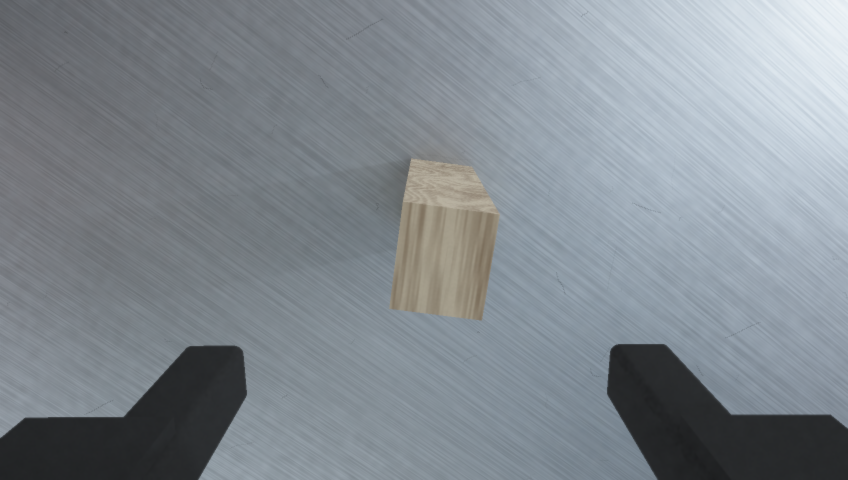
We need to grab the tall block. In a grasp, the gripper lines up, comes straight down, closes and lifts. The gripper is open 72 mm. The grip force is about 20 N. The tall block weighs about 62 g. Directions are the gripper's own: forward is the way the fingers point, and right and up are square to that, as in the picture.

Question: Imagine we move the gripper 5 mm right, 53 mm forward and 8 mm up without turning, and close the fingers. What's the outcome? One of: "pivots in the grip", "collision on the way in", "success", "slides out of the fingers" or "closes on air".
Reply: closes on air
